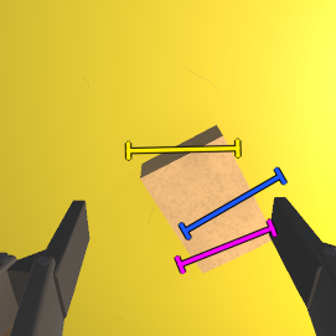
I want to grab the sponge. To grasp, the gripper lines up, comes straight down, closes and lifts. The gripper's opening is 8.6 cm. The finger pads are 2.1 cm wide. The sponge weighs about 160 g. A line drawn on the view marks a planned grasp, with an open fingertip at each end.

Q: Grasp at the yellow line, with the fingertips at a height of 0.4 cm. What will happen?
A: It slips out as the fingers close.
